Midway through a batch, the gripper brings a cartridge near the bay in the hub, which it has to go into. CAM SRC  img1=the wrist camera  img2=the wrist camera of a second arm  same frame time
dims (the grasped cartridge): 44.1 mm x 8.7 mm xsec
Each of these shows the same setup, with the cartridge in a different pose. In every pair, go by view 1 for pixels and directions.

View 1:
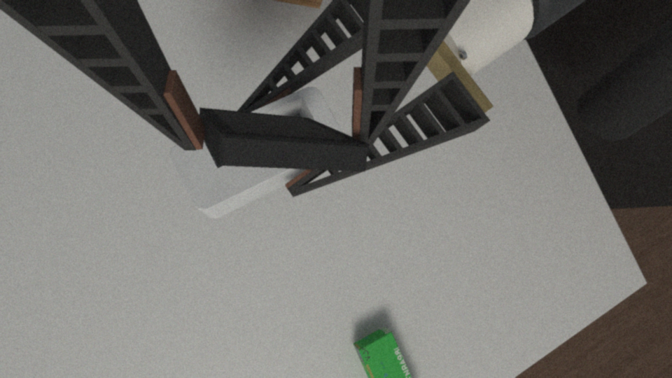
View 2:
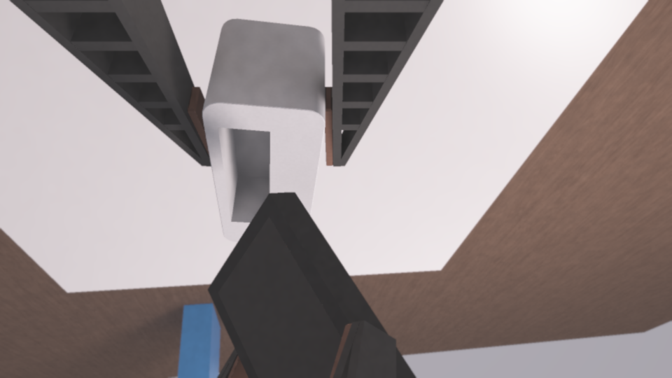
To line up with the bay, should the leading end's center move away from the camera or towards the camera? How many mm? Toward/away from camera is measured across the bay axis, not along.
Away, 2.5 mm
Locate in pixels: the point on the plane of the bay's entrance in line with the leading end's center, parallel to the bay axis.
[257, 137]

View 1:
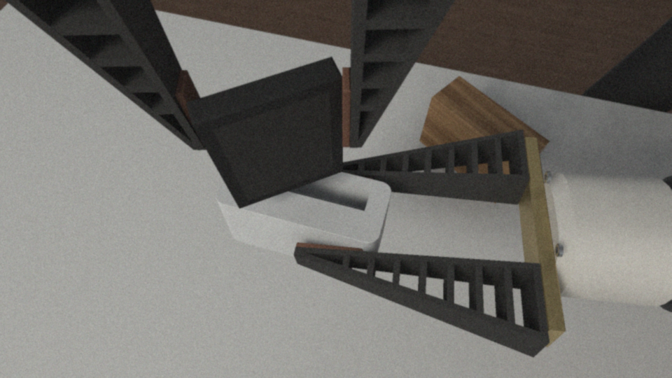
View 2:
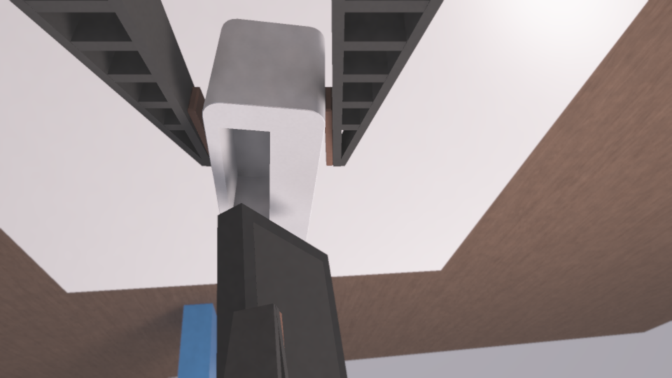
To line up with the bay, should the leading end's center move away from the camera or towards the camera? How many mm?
Away, 6.7 mm
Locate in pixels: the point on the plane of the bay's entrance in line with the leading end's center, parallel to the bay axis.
[291, 200]

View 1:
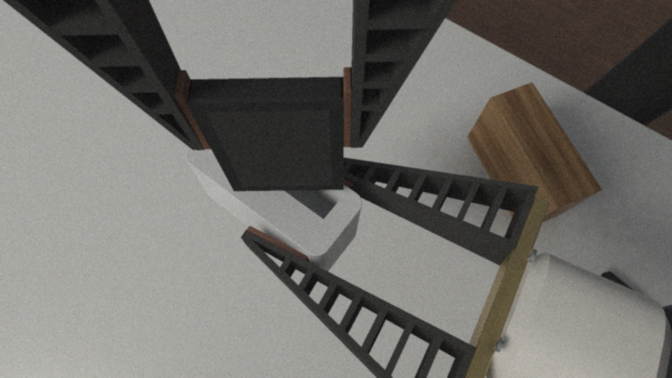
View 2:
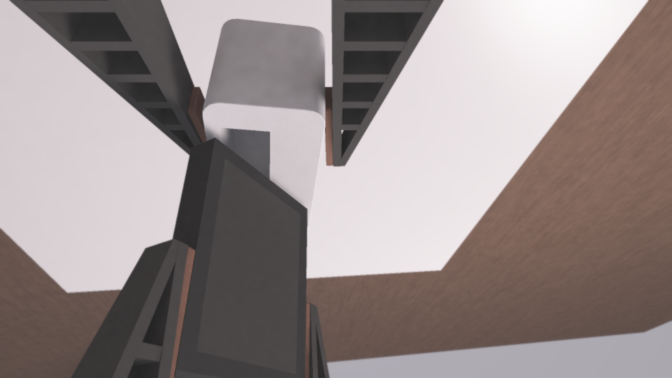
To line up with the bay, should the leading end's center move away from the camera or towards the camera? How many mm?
Away, 4.6 mm
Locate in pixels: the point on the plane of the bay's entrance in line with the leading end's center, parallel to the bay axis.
[289, 183]

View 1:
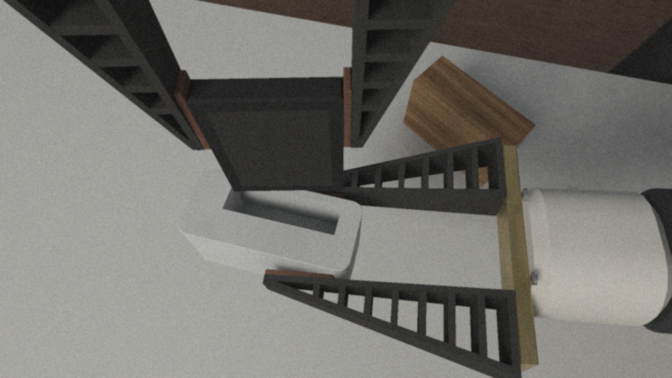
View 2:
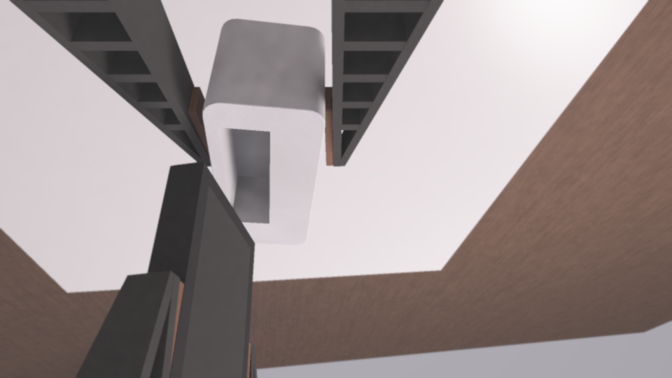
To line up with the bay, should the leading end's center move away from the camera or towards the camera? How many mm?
Towards, 5.0 mm
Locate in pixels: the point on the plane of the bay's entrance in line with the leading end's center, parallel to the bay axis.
[292, 194]

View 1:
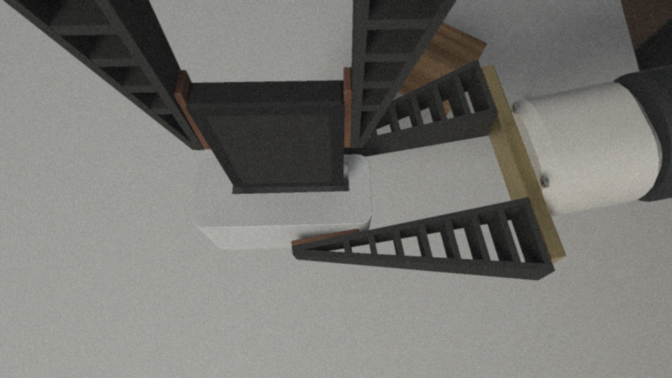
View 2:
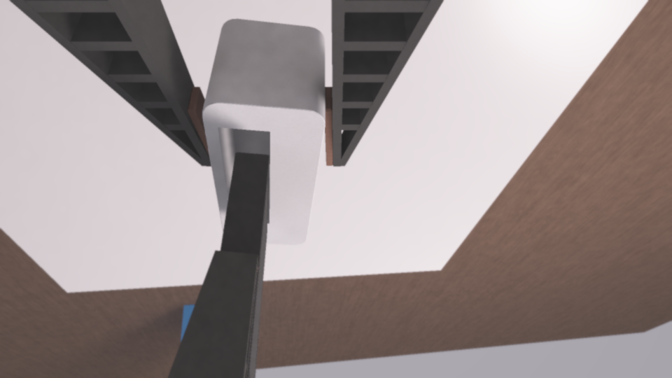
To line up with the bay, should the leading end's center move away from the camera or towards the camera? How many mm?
Away, 2.3 mm
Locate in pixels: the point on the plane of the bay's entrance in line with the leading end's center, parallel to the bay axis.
[290, 182]
